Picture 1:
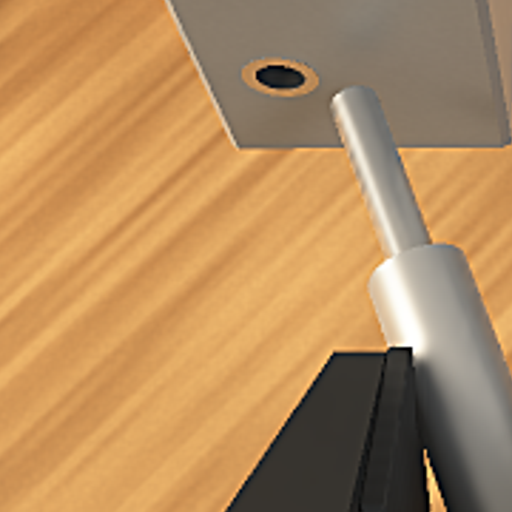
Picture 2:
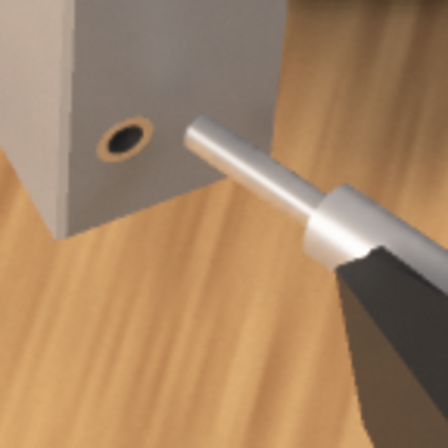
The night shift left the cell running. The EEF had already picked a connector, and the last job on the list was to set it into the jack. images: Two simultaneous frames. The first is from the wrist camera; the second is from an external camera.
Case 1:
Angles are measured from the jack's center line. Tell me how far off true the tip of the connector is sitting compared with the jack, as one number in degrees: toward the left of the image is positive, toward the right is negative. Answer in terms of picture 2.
21°
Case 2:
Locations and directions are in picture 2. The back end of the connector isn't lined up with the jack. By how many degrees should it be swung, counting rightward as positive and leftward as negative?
-21°
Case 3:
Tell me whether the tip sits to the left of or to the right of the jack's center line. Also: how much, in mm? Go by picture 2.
right, 6.5 mm
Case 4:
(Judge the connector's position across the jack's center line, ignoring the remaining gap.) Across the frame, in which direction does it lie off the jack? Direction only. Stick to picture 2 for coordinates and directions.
right
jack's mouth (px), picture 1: x=280, y=77
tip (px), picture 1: x=351, y=95
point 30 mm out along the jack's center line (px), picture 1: x=247, y=412
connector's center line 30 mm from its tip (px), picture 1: x=465, y=403
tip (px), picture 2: x=192, y=128
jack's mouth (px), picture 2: x=125, y=139
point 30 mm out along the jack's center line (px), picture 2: x=262, y=363
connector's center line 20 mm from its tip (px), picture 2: x=344, y=230
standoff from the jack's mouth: 2.6 mm
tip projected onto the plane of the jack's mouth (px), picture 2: x=181, y=110
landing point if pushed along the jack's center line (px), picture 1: x=353, y=68
